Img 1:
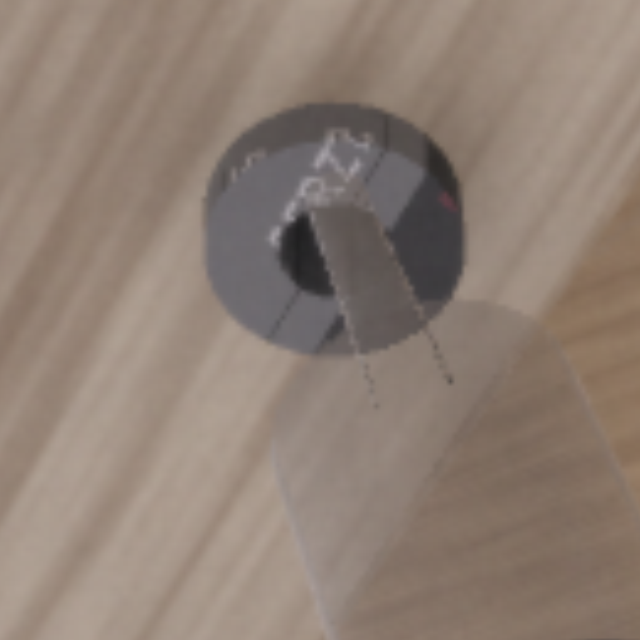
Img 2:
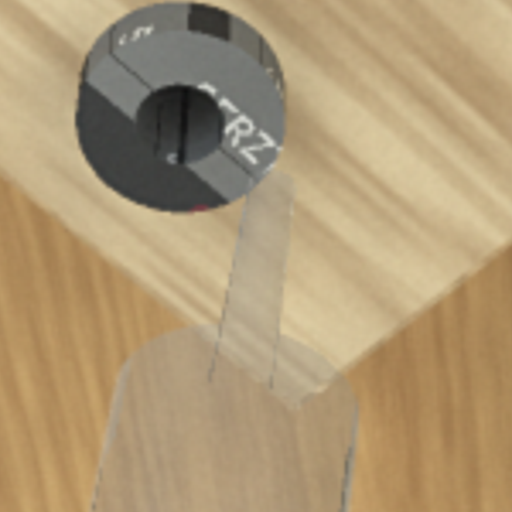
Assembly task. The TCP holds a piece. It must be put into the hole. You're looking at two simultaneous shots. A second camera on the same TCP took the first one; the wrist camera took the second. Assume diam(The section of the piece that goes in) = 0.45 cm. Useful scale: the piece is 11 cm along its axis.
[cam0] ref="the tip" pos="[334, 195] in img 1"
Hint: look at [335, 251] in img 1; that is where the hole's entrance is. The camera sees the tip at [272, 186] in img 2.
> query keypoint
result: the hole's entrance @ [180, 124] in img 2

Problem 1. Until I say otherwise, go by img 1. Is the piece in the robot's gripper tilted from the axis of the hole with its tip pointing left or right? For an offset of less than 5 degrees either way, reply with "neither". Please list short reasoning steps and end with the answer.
Tip at [334, 195]
30 mm back along its center line: [458, 505]
If it were straight, that would be at [341, 496]
The difference has a component of 117.3 px right
At about 19.18 px/mm, that's 117.3 / 19.18 = 6.1 mm
Its tail end leans asin(6.1 / 30) = 12° that way, so its tip points left
So: Left

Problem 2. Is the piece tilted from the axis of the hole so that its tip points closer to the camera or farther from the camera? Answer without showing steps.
Closer

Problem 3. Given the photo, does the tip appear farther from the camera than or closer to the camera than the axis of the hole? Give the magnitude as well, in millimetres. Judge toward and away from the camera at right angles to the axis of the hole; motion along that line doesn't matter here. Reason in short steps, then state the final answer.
Img 1: tip at [334, 195], hole at [335, 251]
Img 2: tip at [272, 186], hole at [180, 124]
Let g be the gap along the axis, d the offset away from img 1's camera, and s the offset to the right in img 1
s ≈ 0.0 mm
In img 1 it looks -3.4 mm out along the axis: 0.54 g + 0.84 d = -3.4
In img 2 it looks 7.4 mm across the axis (right is positive): -0.98 d - 0.21 s = 7.4
Solving: g = 5.4 mm, d = -7.6 mm
So: Closer, 7.6 mm
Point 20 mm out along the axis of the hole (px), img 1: [340, 437]
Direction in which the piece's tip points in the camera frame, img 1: [-0.36, -0.57, 0.73]
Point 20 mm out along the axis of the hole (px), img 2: [169, 268]
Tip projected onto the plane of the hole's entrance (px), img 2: [272, 149]
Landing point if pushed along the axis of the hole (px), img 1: [333, 149]
